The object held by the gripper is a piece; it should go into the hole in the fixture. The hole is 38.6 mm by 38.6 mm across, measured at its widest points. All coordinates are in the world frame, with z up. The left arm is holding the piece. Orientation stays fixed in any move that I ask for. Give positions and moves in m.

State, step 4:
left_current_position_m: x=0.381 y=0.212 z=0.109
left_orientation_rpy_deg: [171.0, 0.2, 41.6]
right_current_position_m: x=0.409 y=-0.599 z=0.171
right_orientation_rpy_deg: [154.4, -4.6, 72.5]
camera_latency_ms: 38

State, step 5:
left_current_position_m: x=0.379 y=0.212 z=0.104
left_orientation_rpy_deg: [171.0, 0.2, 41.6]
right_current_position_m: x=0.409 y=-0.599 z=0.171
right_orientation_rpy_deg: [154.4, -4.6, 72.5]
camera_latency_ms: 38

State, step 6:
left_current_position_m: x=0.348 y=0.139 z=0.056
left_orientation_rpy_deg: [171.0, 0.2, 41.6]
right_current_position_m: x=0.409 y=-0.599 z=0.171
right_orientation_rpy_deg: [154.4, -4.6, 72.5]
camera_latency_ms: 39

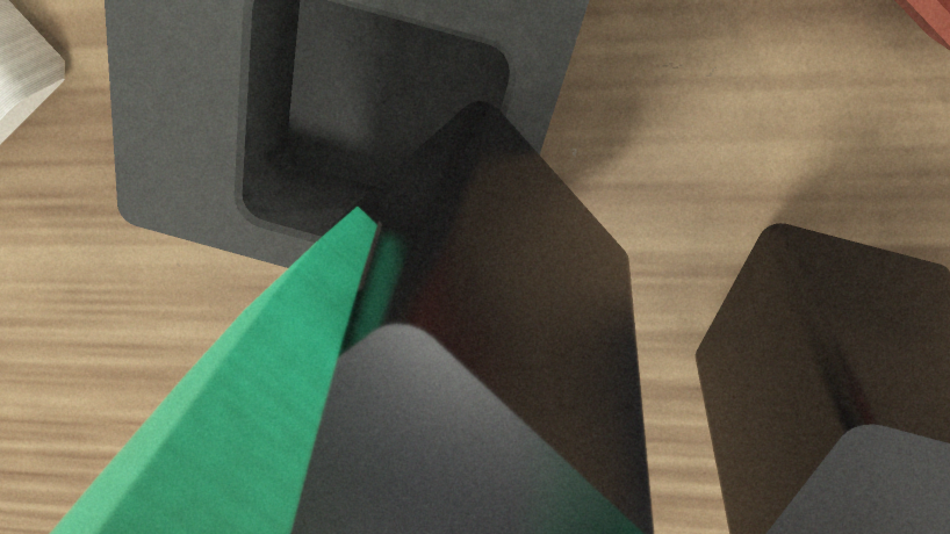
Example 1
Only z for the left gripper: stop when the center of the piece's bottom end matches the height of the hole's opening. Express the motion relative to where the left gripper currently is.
x=0.000 y=0.000 z=-0.001
